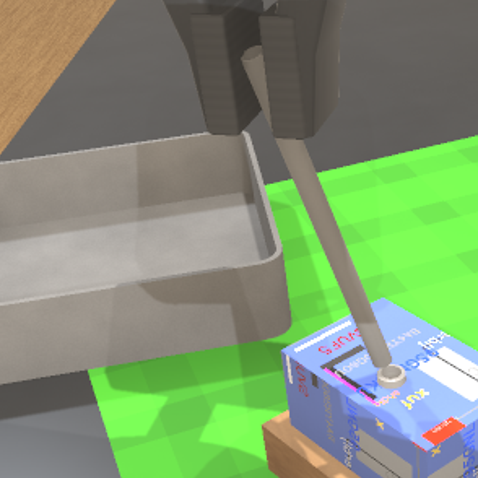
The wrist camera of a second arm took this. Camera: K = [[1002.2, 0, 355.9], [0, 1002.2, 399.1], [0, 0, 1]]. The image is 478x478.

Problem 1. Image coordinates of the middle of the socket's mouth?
[391, 372]
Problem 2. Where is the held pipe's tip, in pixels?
[382, 361]
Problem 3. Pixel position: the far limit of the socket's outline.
[390, 365]
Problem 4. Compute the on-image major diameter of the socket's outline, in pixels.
21 px
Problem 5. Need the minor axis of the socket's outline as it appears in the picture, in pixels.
12 px
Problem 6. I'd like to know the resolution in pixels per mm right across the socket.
3.3
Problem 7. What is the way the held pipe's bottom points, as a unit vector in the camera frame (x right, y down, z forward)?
[0.30, 0.64, 0.71]
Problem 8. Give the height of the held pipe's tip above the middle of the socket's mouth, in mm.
3.4 mm
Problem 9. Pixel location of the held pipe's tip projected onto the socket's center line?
[390, 363]
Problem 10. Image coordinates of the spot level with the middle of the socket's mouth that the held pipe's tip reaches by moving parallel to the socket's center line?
[383, 370]
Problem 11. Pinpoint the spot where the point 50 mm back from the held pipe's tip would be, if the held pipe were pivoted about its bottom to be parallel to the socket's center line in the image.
[373, 211]
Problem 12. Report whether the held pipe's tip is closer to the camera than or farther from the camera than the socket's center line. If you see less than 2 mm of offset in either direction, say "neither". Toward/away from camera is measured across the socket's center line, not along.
neither
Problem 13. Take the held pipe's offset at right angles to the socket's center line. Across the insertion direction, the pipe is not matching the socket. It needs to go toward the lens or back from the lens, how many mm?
Toward the lens, 1.4 mm.
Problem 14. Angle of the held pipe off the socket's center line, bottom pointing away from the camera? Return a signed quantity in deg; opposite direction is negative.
+9.7
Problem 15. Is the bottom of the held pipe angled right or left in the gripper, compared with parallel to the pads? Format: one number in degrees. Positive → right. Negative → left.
+10.3
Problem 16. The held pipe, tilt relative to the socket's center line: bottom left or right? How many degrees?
Right, 13.7°
